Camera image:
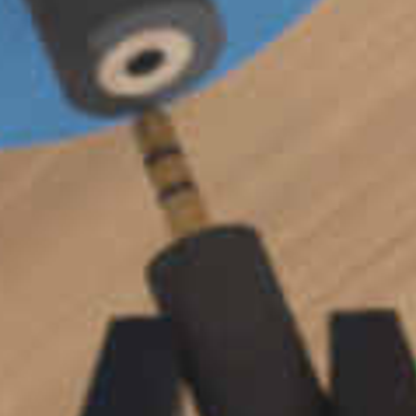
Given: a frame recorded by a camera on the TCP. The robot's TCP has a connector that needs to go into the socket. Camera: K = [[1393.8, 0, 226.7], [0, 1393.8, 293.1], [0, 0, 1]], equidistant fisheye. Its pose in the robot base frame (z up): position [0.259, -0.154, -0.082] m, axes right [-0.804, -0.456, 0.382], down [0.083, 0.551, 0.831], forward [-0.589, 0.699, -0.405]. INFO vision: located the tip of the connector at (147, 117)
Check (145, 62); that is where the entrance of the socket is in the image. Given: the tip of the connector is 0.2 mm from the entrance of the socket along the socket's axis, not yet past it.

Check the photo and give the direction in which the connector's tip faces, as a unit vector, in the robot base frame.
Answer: [-0.02, -0.05, -1.00]
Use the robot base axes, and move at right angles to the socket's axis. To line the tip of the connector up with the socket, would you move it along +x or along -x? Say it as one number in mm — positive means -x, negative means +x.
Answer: -3.6
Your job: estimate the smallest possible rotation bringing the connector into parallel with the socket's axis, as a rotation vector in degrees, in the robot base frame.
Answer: [3, -1, 0]
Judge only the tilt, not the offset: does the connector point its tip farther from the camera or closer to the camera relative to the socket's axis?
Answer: Closer
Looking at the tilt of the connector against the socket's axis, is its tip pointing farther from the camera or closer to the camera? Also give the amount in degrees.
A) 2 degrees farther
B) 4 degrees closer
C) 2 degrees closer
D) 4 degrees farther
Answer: C
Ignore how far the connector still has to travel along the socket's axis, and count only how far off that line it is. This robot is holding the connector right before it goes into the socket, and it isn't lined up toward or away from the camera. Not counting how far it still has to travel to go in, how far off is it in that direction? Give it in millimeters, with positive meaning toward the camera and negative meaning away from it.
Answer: -7.5 mm
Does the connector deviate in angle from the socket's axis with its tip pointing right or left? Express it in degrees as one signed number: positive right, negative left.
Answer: 3
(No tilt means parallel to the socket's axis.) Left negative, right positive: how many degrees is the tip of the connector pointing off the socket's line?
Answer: 3°
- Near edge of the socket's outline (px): (140, 50)
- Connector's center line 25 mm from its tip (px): (249, 375)
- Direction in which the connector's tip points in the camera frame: [-0.34, -0.86, 0.38]
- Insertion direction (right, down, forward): [-0.38, -0.83, 0.40]
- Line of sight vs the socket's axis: 56 degrees
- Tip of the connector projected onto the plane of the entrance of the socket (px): (147, 115)
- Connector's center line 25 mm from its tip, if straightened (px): (262, 366)
